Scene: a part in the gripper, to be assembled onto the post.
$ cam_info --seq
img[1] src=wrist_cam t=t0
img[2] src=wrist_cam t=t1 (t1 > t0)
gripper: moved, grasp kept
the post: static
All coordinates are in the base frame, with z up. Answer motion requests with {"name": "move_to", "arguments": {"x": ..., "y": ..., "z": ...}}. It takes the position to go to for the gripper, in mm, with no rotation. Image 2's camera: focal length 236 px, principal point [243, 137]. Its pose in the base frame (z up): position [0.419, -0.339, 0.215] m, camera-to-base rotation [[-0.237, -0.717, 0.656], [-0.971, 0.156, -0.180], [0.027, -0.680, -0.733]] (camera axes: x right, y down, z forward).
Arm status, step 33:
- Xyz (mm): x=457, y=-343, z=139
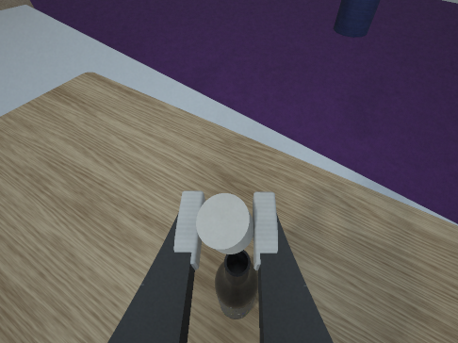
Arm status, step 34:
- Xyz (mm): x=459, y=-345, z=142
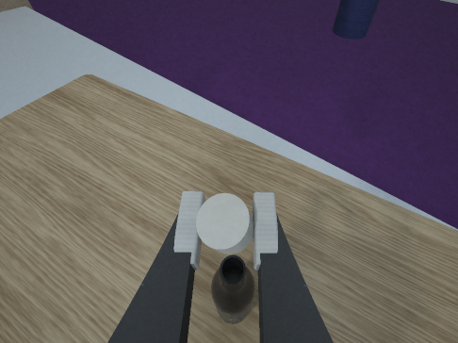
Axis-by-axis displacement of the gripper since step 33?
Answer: x=2, y=-2, z=3

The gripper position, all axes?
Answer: x=459, y=-345, z=142

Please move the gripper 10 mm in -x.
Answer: {"name": "move_to", "arguments": {"x": 449, "y": -345, "z": 142}}

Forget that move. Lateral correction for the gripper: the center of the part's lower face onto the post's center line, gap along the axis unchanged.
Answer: {"name": "move_to", "arguments": {"x": 457, "y": -345, "z": 142}}
